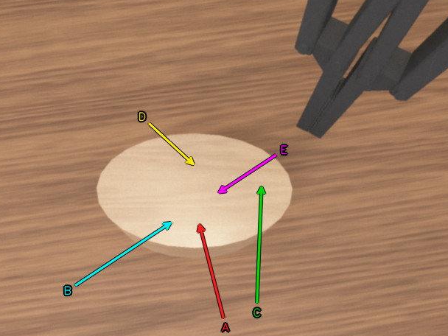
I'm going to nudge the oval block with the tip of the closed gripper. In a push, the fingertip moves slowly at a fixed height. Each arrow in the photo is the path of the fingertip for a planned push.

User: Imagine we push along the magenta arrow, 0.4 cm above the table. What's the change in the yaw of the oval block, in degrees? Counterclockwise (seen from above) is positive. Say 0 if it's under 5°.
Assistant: 0
